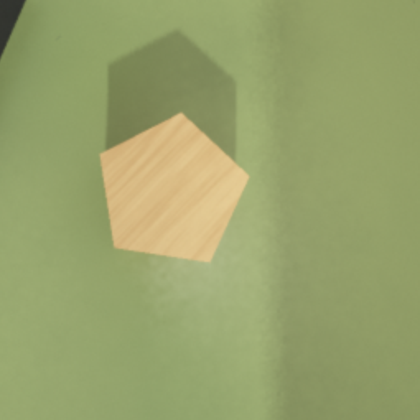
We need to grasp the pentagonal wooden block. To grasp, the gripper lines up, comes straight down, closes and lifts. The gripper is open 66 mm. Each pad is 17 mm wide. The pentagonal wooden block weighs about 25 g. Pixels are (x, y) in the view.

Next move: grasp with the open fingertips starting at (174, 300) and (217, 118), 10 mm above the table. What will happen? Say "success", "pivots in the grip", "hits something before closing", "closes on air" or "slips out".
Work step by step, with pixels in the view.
Way in: clear.
The fingers overlap it by 16 mm from their tips.
Width at the pads: 42 mm
Once gripped, the pads press on it about 20° from head-on.
Weight: about 25 g
Center of mass: (168, 193), 11 mm horizontally from the middle of where it's gripped
The pads can hold that.
Answer: success
